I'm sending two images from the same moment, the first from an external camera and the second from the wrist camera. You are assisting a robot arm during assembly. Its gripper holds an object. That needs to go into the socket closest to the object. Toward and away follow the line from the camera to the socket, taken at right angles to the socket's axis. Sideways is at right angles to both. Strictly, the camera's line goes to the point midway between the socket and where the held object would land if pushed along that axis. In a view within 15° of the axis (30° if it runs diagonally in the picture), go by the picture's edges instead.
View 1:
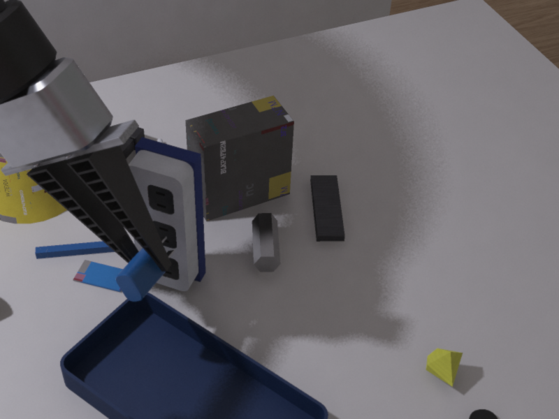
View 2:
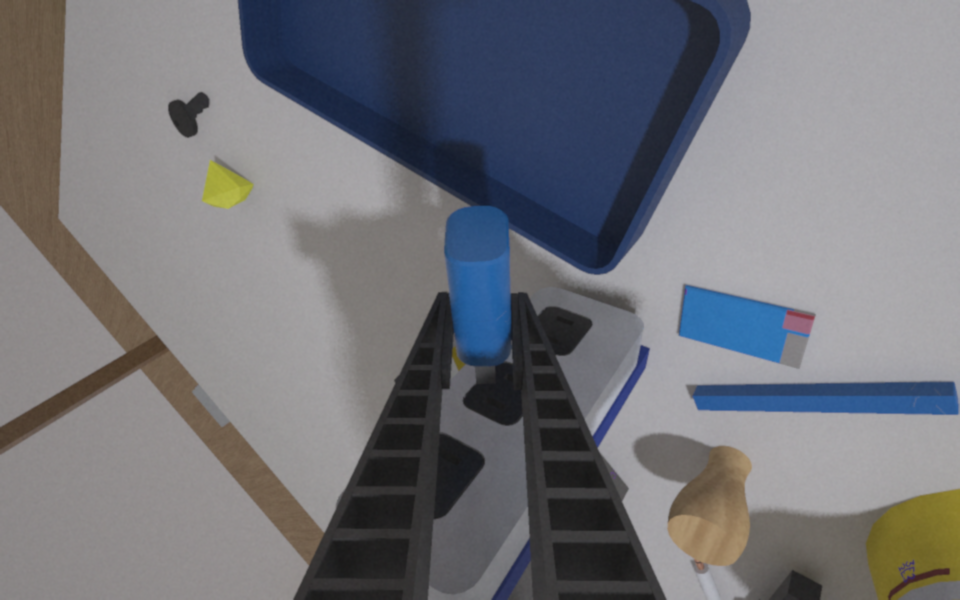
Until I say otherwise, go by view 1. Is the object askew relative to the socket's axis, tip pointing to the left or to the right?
Right
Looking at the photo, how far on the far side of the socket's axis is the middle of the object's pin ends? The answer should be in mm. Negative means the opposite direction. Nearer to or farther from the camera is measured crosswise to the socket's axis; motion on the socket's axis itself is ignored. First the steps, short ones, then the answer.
View 1: tip at (167, 244), socket at (164, 234)
View 2: tip at (485, 366), socket at (504, 391)
Let g be the gap along the axis, d the offset away from view 1's camera, and s the offset to the right in view 1
s ≈ 6.3 mm
In view 1 it looks 4.3 mm out along the axis: 0.8 g + 0.59 d = 4.3
In view 2 it looks -6.4 mm across the axis (right is positive): 0.83 d - 0.56 s = -6.4
Solving: g = 7.9 mm, d = -3.5 mm
Final answer: -3.5
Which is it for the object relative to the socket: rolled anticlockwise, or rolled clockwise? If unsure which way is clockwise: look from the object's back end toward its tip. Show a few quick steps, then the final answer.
Across its tip, its midline runs from (163, 236) to (172, 251)
Matched to the socket, that would run from (168, 237) to (167, 251)
So it's rolled about 33° anticlockwise
Final answer: Anticlockwise
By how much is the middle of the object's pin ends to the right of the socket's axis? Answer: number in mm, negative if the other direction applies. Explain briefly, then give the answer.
Tip at (167, 244), socket at (164, 234)
Gap along the axis ≈ 7.9 mm
Pushed straight in, it lands at (172, 237)
Its miss has a component of 8.2 px to the right
Scale that way ≈ 1.3 px/mm
Offset = 8.2 / 1.3 = 6.3 mm
Final answer: 6.3
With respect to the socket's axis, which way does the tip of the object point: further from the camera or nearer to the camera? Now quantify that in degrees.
Further, 6 deg
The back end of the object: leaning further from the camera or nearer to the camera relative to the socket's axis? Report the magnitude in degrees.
Nearer, 6 deg
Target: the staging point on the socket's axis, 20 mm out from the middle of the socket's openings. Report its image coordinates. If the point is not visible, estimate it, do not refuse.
(152, 252)
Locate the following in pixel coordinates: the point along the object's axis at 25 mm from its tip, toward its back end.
(151, 263)
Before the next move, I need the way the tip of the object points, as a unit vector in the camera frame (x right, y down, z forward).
[0.40, -0.53, 0.75]
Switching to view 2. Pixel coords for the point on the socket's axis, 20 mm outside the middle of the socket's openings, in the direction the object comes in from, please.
(505, 346)
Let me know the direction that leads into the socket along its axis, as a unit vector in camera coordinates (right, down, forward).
[0.02, 0.80, 0.60]
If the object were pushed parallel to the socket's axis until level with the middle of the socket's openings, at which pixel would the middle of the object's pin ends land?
(486, 383)
